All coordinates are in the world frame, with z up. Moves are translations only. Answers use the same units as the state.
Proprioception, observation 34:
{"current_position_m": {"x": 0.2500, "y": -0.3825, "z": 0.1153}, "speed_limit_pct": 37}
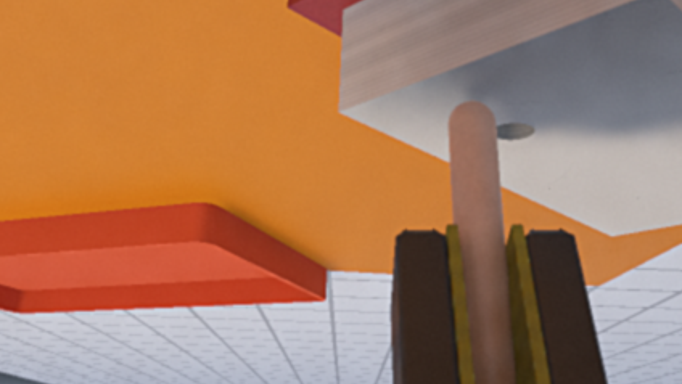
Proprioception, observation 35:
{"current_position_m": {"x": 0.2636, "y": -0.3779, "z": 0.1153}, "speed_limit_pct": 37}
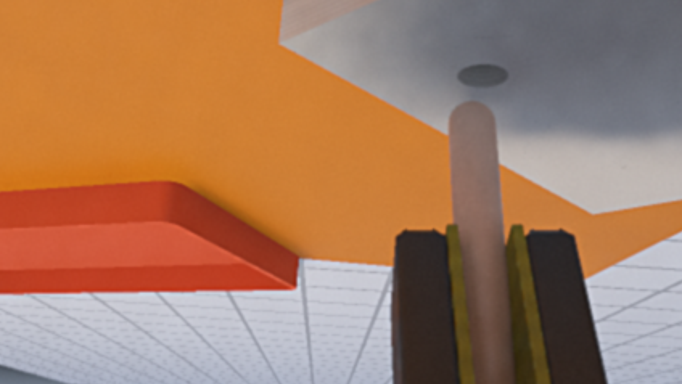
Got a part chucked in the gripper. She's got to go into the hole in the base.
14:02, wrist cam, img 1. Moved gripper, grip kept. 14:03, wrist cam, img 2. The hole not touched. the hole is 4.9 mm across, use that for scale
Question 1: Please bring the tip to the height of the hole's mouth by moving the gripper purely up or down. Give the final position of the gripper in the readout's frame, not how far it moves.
{"x": 0.2636, "y": -0.3779, "z": 0.1139}

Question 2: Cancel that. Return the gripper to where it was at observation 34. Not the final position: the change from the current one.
{"x": -0.0136, "y": -0.0046, "z": 0.0000}

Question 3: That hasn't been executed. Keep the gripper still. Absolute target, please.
{"x": 0.2636, "y": -0.3779, "z": 0.1153}
